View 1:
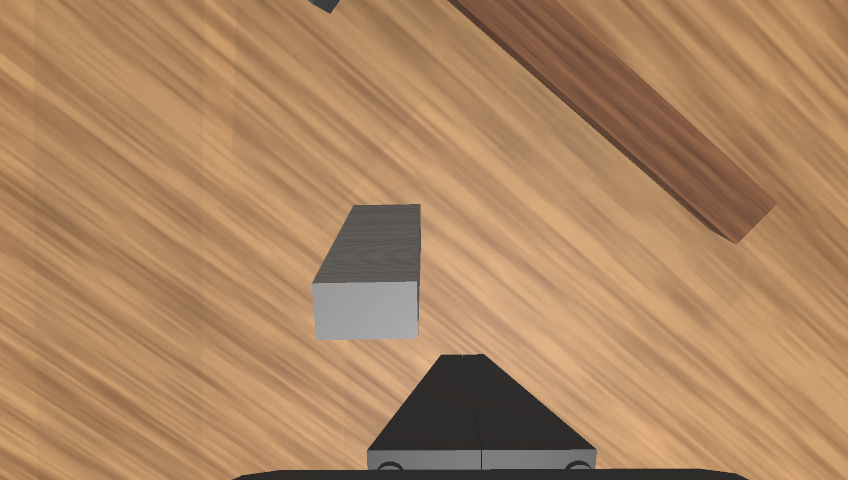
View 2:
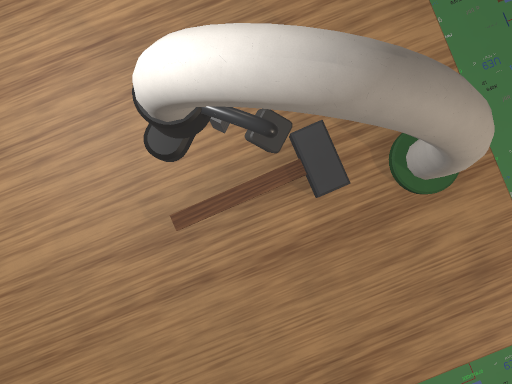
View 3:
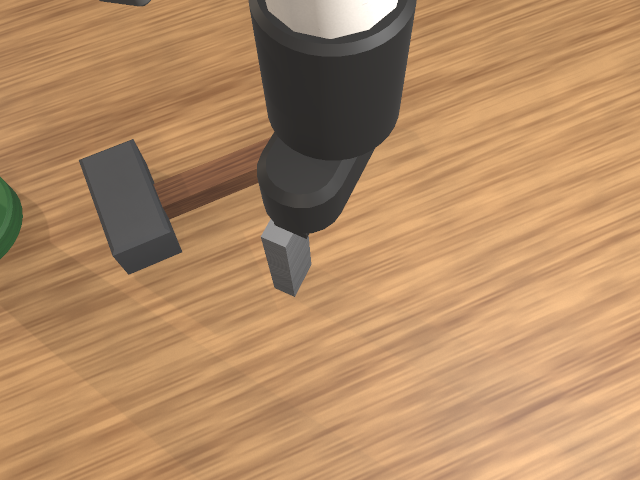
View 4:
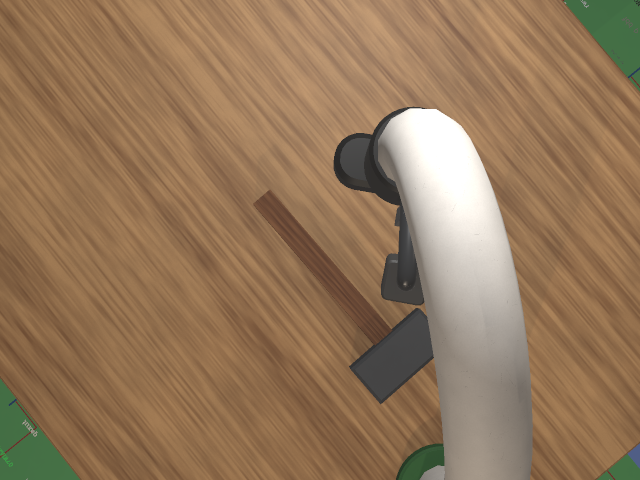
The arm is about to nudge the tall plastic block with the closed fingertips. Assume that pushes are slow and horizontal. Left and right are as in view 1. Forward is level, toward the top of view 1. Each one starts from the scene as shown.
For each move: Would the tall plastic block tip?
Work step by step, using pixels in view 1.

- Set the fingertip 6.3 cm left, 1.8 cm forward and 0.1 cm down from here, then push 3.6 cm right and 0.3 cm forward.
Center of mass: [379, 257]
Path: [245, 314] to [368, 303]
The push is 9.0 cm up, and the edge of the base is 1.4 cm past the center of mass.
Tipping takes table friction over about 0.2, and most tables have more.
Answer: Yes.

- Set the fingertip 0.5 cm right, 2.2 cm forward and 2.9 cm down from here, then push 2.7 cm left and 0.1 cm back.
Center of mass: [379, 257]
Path: [474, 270] to [392, 272]
The push is 6.3 cm up, and the edge of the base is 1.4 cm past the center of mass.
Tipping takes table friction over about 0.2, and most tables have more.
Answer: Yes.
